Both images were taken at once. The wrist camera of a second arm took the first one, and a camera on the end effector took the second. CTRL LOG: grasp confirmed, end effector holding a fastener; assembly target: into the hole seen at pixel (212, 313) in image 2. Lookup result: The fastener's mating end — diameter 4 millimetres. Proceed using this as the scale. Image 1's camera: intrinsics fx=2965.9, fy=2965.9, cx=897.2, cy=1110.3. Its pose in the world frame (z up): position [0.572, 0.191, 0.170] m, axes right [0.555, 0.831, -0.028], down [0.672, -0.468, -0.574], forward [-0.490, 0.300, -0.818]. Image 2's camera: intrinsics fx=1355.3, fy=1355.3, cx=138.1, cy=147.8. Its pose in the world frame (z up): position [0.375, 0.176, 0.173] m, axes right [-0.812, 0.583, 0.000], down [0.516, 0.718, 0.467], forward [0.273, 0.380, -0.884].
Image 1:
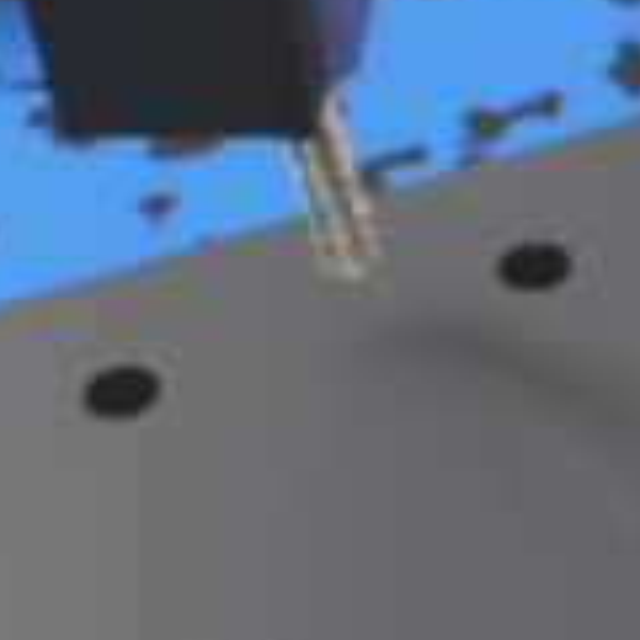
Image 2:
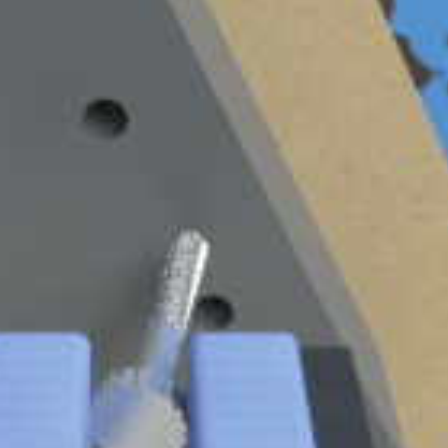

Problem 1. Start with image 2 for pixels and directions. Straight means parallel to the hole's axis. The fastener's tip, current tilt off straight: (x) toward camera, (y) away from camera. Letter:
y
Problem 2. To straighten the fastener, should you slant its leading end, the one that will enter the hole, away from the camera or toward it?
toward
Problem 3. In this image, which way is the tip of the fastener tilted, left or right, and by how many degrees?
Right, 11 degrees
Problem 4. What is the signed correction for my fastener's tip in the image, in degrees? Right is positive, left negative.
-11°
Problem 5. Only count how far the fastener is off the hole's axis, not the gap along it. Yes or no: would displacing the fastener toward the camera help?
No
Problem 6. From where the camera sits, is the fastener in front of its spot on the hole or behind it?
in front
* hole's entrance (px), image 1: (535, 266)
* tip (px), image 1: (351, 255)
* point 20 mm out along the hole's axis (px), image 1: (493, 5)
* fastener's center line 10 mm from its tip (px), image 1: (318, 149)
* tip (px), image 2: (190, 246)
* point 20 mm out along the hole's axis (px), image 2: (221, 421)
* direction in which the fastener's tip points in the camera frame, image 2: [0.19, -0.45, 0.87]
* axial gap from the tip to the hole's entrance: 3 mm
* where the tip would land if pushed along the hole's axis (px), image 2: (189, 231)
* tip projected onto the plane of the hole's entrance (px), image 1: (360, 295)
